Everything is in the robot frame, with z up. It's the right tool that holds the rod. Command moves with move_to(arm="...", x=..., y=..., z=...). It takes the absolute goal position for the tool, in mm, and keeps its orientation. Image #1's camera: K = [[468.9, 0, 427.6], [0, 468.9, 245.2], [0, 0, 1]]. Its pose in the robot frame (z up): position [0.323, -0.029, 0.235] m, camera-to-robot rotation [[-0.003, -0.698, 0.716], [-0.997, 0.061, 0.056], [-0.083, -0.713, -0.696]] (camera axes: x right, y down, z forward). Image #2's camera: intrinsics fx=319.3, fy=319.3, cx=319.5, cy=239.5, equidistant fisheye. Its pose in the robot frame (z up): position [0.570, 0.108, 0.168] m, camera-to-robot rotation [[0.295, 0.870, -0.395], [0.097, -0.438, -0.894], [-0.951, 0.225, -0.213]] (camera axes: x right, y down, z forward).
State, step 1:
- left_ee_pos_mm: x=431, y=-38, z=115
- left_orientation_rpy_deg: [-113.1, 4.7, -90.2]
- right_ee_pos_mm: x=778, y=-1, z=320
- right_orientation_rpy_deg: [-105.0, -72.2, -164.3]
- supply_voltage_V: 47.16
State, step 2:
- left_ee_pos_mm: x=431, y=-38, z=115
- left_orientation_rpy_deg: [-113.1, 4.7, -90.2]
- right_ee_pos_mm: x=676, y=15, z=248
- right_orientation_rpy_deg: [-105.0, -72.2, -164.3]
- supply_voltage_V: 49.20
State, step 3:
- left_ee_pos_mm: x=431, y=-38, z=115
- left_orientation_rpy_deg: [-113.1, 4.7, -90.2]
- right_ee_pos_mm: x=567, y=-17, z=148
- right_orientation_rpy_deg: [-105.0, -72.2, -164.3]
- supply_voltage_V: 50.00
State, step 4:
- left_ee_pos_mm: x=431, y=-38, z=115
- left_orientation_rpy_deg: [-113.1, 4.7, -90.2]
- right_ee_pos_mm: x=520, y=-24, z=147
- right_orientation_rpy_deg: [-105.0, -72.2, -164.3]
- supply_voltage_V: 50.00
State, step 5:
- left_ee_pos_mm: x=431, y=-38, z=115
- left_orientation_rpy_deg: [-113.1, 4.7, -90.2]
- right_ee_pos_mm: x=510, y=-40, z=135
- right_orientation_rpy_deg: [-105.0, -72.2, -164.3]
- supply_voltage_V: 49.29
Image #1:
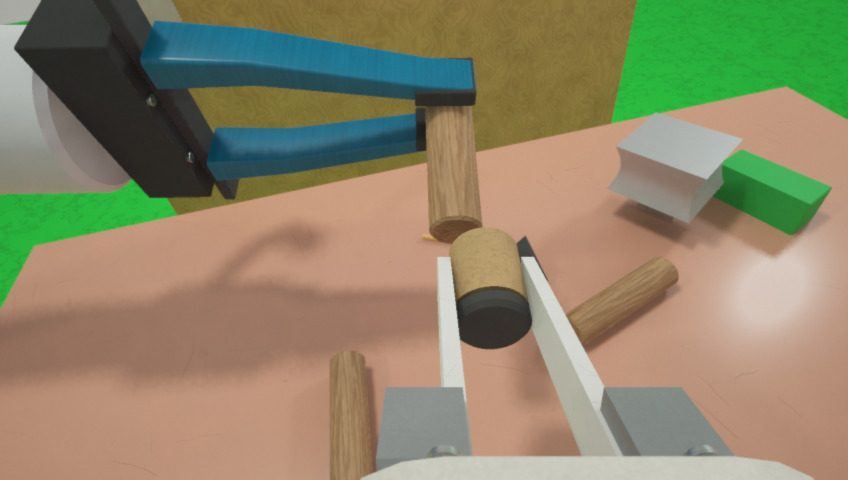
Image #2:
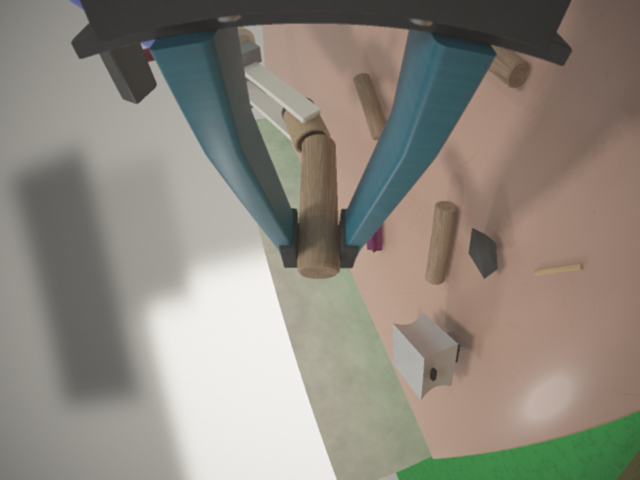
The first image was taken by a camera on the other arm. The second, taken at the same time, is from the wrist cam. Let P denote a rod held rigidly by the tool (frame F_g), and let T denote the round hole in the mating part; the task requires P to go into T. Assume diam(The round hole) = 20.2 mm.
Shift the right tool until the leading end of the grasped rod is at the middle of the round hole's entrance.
move_to(arm="right", x=499, y=-49, z=135)
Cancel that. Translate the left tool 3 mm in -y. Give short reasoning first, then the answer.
Now at x=431, y=-38, z=115
Move by x=0, y=-3, z=0
x: 431 + 0 = 431
y: -38 - 3 = -41
z: 115 + 0 = 115
So: move_to(arm="left", x=431, y=-41, z=115)
